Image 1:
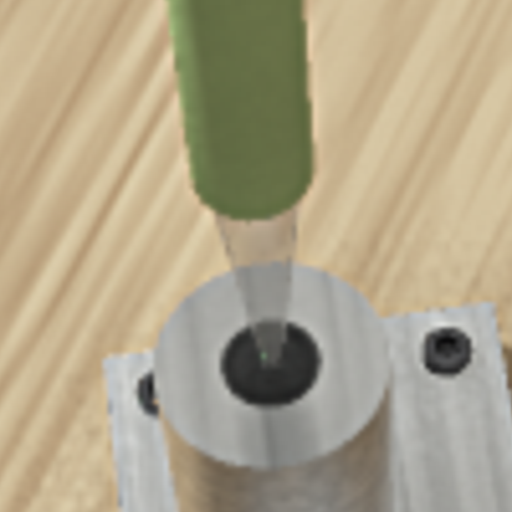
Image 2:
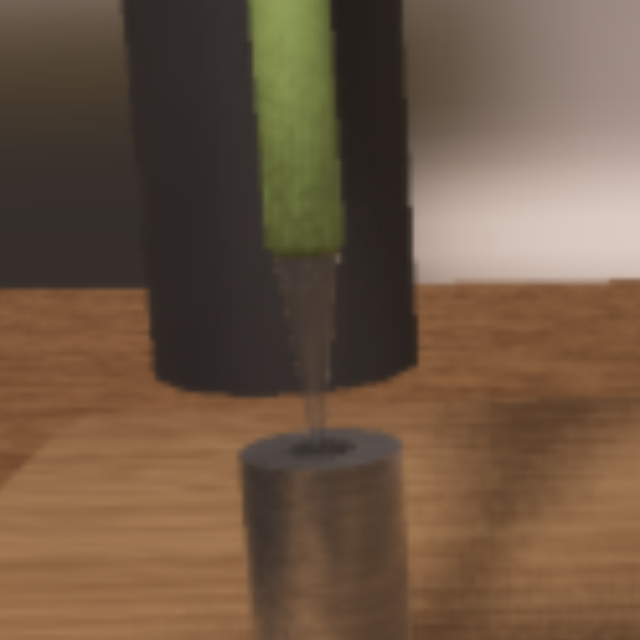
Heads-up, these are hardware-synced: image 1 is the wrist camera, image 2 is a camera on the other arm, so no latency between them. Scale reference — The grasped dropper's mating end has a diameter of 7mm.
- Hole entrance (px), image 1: (270, 363)
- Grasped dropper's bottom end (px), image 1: (271, 359)
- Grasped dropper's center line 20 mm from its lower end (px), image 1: (255, 197)
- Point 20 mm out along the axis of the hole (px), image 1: (253, 201)
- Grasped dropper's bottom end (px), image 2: (318, 447)
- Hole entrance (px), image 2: (320, 448)
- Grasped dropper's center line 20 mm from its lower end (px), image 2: (307, 272)
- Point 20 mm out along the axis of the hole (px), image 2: (309, 273)
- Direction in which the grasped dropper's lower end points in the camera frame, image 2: [0.04, 0.97, 0.24]
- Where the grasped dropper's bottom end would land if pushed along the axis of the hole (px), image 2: (318, 448)
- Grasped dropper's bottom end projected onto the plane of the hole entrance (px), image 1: (272, 360)
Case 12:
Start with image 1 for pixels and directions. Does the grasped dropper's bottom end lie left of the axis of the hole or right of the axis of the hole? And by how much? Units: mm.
0.1 mm right
